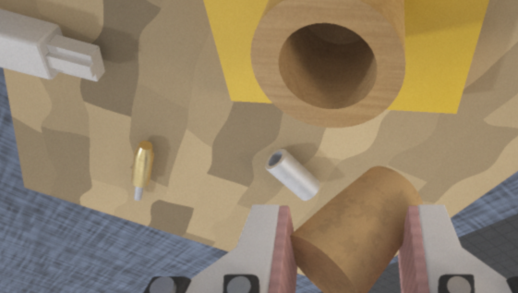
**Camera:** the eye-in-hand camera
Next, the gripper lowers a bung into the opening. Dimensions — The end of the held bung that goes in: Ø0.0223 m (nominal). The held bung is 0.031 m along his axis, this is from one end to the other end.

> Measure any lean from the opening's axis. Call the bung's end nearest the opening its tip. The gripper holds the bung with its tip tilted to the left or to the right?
The tip is tilted to the right.

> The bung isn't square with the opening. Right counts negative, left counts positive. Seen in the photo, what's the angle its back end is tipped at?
35°

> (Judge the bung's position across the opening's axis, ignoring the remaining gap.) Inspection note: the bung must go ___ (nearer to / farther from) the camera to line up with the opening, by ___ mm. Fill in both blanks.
Nearer to, 33 mm

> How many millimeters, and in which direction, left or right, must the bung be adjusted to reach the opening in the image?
19 mm, left

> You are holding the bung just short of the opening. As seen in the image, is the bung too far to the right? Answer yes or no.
Yes
